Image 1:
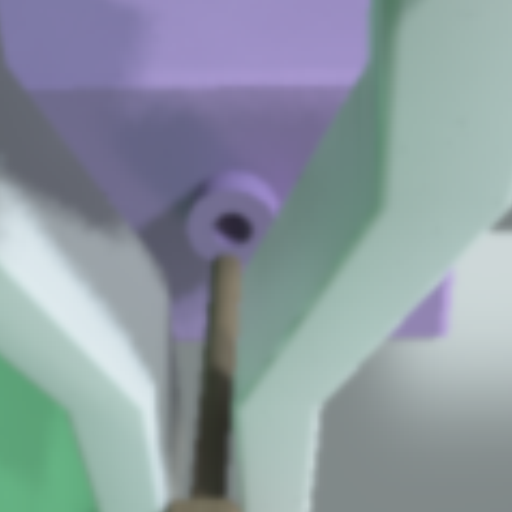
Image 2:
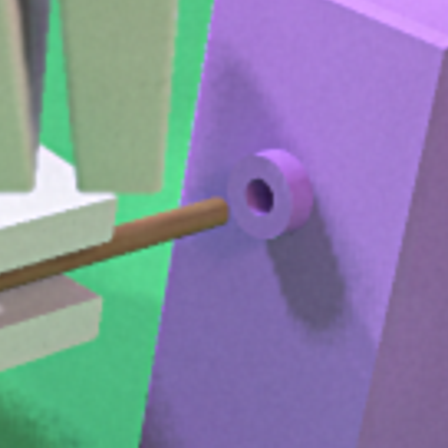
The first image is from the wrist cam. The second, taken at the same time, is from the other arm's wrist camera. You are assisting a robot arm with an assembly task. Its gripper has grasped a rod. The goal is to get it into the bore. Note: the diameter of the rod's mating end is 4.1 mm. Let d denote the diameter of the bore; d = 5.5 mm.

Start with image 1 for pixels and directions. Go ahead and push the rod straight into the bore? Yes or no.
Yes. It's lined up and straight, so guide it straight in.
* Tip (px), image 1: [226, 265]
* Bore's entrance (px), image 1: [232, 229]
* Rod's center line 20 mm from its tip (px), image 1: [218, 364]
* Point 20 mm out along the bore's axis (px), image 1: [226, 321]
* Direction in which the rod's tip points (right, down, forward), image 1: [0.01, -0.76, 0.65]
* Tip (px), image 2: [219, 211]
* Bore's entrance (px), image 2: [259, 197]
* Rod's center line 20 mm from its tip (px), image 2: [115, 241]
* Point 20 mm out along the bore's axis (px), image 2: [160, 225]
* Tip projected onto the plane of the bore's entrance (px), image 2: [258, 200]
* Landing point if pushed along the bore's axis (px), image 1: [229, 229]
